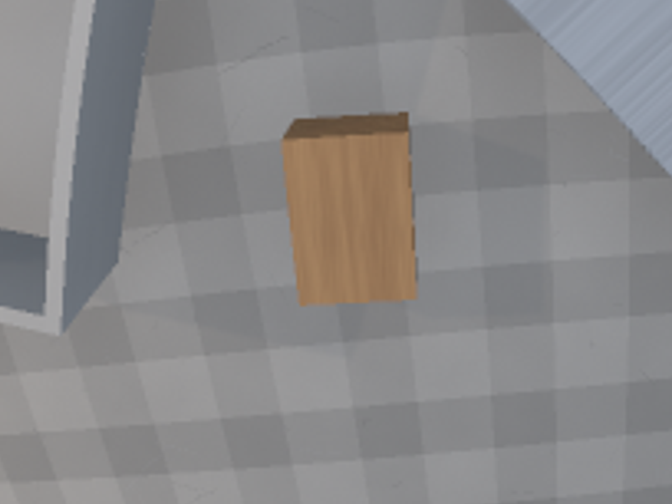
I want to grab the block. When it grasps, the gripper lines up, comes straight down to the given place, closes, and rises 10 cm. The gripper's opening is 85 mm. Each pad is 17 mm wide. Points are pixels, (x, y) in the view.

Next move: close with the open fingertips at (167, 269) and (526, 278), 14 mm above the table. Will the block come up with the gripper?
Yes.
